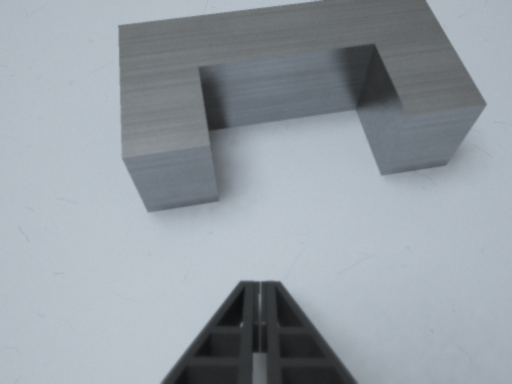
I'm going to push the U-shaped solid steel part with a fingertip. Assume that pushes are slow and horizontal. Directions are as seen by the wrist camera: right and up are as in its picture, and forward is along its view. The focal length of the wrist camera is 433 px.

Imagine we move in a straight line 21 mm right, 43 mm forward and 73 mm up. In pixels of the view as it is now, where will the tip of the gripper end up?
[318, 62]

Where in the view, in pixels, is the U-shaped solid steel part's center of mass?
[284, 86]

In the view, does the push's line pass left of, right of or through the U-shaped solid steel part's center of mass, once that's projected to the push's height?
Right of it

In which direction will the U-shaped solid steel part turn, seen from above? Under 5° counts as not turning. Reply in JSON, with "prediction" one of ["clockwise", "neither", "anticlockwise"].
{"prediction": "anticlockwise"}

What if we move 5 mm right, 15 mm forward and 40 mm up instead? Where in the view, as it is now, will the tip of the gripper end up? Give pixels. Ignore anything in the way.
[276, 145]

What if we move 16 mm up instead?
[260, 232]

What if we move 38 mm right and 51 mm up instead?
[405, 96]

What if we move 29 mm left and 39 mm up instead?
[147, 146]
